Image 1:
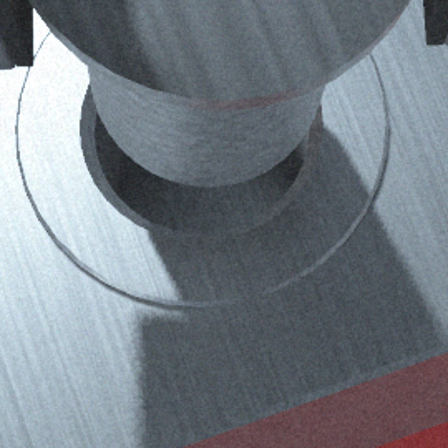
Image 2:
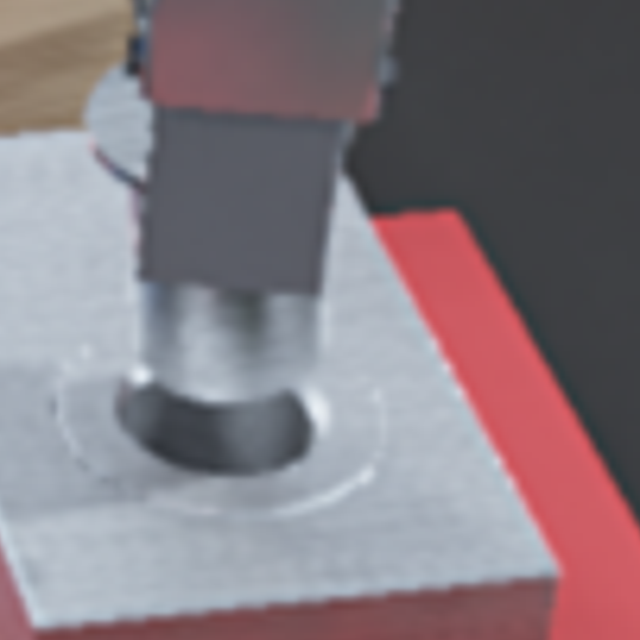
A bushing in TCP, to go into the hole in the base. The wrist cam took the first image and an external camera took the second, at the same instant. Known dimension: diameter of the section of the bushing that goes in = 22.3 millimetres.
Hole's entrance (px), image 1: [200, 124]
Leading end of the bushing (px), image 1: [207, 70]
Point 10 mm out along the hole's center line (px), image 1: [196, 77]
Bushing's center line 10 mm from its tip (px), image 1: [210, 26]
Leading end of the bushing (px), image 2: [229, 341]
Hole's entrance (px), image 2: [221, 411]
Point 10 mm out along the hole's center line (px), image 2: [229, 344]
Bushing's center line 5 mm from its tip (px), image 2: [228, 308]
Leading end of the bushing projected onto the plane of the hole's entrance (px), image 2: [220, 417]
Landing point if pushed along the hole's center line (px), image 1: [211, 124]
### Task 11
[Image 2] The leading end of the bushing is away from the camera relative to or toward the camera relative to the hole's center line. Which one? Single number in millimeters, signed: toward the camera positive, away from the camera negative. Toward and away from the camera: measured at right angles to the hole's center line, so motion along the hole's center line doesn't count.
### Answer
1.1
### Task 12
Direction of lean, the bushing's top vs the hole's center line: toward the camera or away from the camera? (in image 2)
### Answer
Toward
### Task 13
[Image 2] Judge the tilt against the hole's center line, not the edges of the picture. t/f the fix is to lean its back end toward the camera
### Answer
false
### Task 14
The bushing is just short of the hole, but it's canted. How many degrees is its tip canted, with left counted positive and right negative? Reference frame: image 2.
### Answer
-7°
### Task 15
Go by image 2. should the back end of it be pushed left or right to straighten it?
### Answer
right
